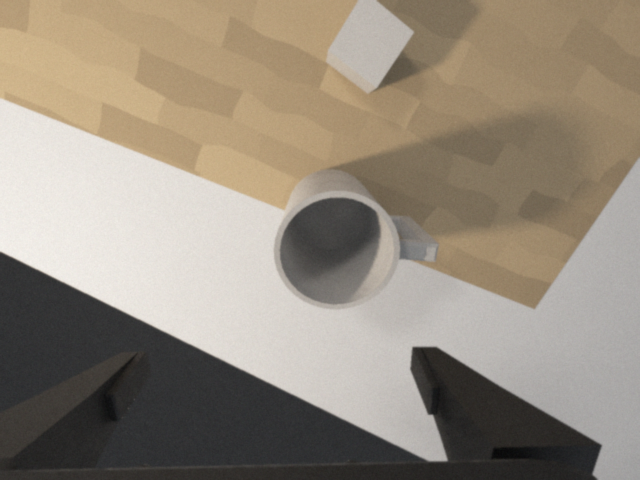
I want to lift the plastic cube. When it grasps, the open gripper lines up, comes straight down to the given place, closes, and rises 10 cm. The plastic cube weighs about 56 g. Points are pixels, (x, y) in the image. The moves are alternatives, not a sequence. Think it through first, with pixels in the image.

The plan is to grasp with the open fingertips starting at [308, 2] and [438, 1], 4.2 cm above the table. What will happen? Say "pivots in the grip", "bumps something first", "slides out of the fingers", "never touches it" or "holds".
Way in: clear.
Between the pads: nothing. They close 0.2 cm short of it.
Answer: never touches it

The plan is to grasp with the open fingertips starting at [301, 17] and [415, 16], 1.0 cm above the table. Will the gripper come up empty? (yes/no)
Way in: clear.
The fingers overlap it by 3.0 cm from their tips.
They meet a corner or a slope.
That's too steep for friction to hold.
Answer: yes

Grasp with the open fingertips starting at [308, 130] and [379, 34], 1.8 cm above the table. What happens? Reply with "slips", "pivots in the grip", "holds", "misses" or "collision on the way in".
Way in: a finger hits the plastic cube at [391, 27].
Answer: collision on the way in
